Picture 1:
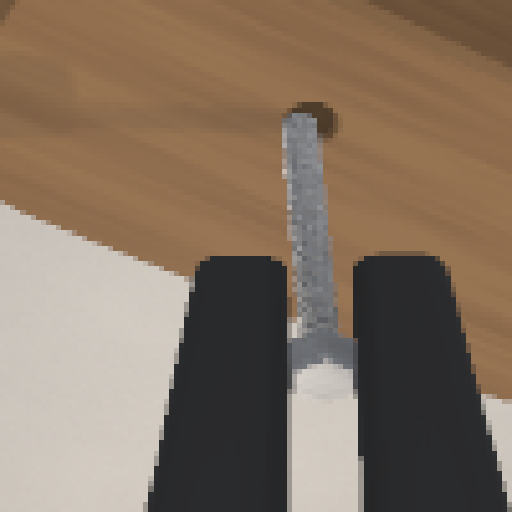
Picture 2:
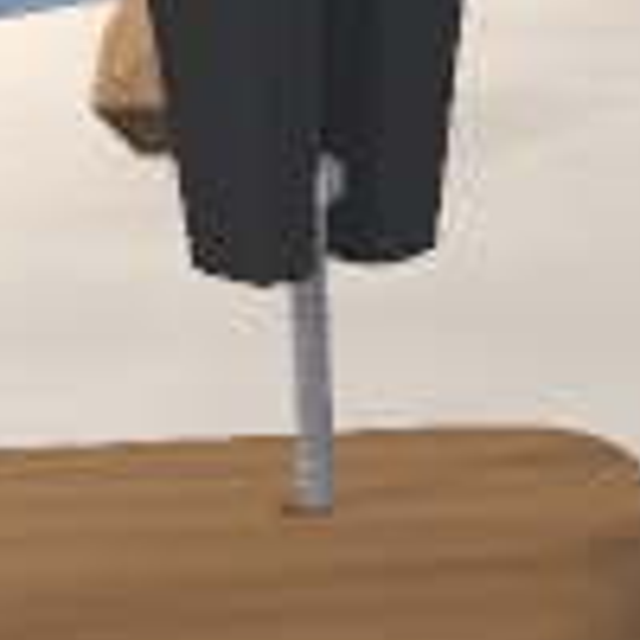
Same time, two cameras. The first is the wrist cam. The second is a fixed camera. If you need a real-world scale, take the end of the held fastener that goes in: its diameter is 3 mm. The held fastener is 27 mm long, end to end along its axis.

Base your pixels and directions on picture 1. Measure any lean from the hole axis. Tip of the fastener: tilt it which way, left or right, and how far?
3° to the right
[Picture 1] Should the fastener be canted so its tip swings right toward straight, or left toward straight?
Right
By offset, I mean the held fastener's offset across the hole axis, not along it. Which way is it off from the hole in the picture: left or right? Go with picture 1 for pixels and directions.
Left
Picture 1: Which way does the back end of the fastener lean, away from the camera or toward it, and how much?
Toward the camera, 3 degrees.
